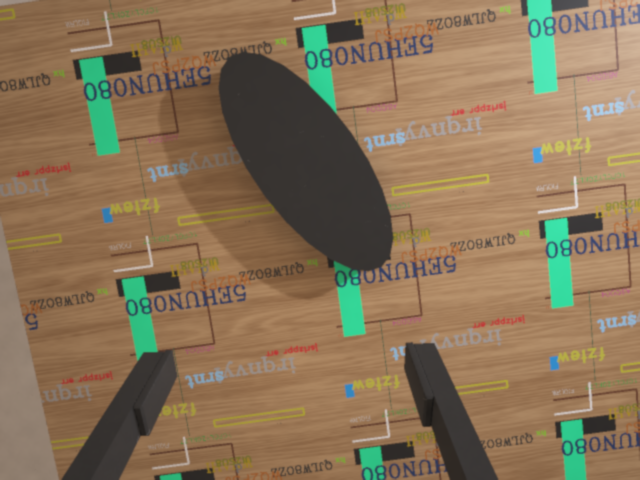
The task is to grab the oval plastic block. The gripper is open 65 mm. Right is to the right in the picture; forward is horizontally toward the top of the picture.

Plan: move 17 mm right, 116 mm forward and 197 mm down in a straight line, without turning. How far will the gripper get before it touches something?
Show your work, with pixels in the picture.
Path of the gripper's tip: [290, 358] to [330, 103]
Height above the table: 211 mm to 14 mm
After 217 mm, a finger hits the oval plastic block at [284, 116].
Answer: About 217 mm
